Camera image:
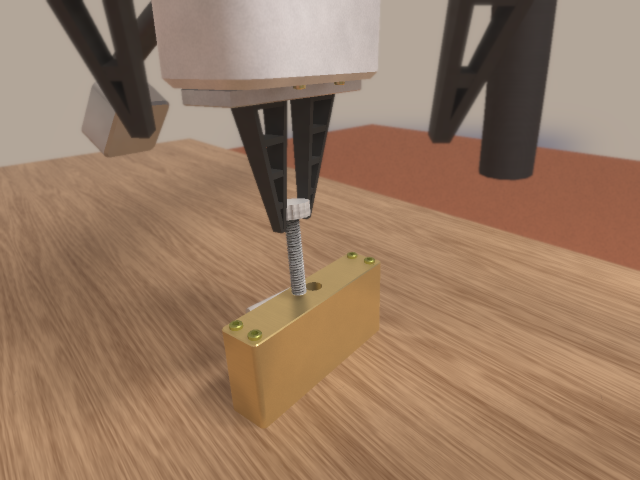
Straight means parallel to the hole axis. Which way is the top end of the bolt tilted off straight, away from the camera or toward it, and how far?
Away from the camera, 8 degrees
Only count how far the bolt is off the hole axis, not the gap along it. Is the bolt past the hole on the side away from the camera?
No
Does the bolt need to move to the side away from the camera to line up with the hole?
Yes
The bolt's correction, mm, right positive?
8 mm
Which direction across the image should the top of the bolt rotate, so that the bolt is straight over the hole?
Right
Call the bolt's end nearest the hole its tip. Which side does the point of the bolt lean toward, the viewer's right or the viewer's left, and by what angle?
The viewer's right, 2°
